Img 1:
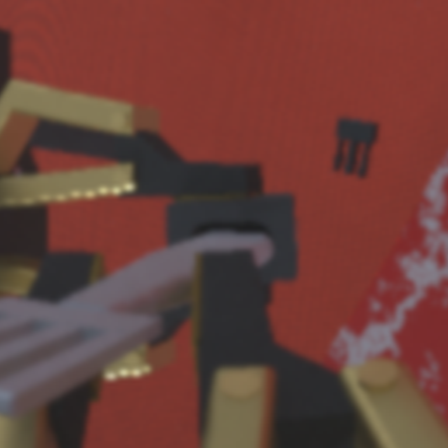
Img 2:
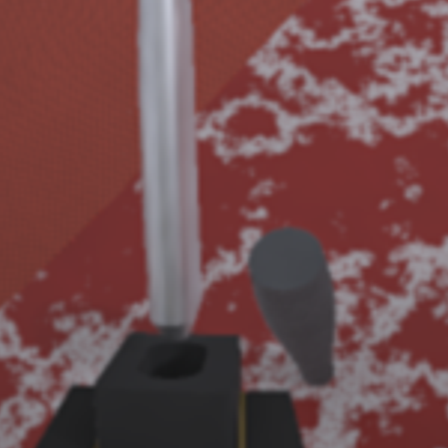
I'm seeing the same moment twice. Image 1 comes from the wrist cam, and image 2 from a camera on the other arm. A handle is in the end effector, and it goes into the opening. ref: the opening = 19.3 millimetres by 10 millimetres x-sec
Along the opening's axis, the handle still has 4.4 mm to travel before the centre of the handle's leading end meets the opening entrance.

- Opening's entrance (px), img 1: [230, 243]
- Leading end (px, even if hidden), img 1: [240, 246]
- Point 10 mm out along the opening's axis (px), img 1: [226, 247]
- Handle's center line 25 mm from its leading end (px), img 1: [216, 257]
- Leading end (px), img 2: [178, 329]
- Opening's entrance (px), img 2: [174, 358]
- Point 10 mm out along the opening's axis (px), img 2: [172, 301]
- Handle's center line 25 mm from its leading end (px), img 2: [170, 184]
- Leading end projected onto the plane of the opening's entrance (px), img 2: [179, 354]
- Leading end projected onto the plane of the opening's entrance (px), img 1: [241, 244]
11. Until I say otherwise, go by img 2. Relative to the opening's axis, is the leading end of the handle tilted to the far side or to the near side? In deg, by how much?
6° to the far side
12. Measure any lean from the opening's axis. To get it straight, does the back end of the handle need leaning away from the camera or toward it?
Away from the camera
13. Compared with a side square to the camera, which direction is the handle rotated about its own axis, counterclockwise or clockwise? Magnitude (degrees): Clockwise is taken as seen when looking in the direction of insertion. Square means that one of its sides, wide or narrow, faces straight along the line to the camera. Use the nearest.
12° clockwise
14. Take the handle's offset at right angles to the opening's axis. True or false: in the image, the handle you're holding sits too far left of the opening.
False
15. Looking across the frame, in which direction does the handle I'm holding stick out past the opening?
To the right.
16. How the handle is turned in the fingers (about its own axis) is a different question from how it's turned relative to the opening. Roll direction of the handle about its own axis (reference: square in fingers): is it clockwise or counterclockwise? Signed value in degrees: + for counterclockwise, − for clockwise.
-4
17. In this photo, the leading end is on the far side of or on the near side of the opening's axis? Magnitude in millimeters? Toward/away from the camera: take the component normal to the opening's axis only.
2.5 mm to the far side
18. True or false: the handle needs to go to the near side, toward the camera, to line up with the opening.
True
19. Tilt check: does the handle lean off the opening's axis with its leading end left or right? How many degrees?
1° right
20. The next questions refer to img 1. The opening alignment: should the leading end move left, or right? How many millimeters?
2.6 mm left
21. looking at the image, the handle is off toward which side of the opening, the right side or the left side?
the right side
